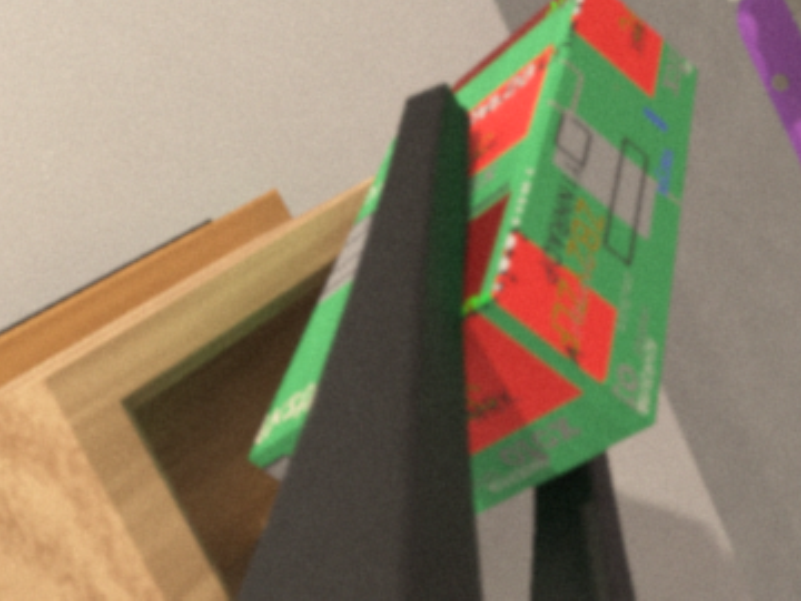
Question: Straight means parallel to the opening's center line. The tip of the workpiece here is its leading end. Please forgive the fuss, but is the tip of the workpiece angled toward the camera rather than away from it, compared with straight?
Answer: No

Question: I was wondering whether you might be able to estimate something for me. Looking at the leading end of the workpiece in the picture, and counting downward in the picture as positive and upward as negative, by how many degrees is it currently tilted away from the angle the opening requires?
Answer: +8.7°

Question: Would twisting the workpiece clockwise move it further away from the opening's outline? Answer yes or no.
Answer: No

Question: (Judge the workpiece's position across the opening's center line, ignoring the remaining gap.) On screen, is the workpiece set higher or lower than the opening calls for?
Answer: higher

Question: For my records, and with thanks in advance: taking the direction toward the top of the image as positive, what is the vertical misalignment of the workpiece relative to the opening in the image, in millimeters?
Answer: +4.6 mm

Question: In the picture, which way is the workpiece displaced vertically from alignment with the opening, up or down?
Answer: Up

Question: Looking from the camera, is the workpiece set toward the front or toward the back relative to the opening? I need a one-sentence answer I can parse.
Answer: It is set toward the back.

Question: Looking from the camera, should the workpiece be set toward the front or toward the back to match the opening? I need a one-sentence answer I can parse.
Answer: It should be set toward the front.
